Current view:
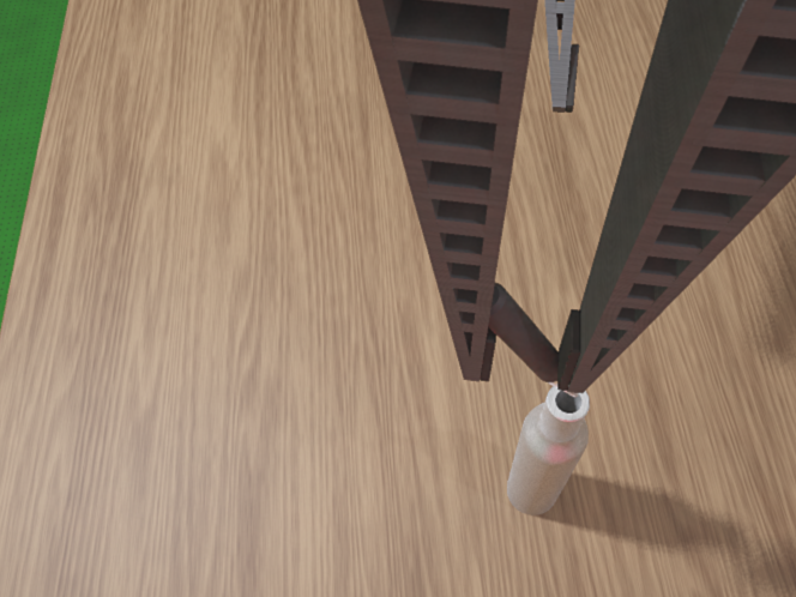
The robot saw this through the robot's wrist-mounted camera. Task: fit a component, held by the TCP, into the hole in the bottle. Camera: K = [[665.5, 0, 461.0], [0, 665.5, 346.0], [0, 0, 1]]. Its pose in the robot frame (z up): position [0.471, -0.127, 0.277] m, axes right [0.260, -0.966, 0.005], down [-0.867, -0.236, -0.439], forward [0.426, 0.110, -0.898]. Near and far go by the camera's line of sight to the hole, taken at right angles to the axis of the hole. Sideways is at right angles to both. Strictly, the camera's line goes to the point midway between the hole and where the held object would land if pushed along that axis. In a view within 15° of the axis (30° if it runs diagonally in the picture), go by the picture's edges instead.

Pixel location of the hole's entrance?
(568, 400)
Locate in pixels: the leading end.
(576, 394)
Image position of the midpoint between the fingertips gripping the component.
(524, 366)
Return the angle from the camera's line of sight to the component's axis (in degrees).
27
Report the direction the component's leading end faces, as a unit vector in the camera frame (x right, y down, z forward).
[0.45, 0.40, 0.80]
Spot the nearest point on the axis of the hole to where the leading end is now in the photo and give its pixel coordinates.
(576, 380)
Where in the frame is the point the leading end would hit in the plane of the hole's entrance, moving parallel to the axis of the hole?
(567, 414)
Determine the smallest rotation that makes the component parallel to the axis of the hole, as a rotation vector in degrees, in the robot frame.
[26, 7, 0]
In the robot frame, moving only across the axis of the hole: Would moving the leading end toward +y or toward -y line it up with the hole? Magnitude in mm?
0.5 mm +y
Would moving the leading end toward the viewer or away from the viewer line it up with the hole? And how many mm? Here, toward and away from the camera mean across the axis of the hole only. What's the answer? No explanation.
3.8 mm away
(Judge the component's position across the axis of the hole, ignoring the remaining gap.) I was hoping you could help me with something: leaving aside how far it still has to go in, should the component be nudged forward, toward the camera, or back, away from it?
back
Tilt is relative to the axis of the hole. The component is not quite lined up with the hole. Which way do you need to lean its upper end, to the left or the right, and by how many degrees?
To the right, 25°
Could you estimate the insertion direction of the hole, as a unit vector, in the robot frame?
[0.00, 0.00, -1.00]
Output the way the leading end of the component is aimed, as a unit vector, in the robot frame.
[0.11, -0.44, -0.89]
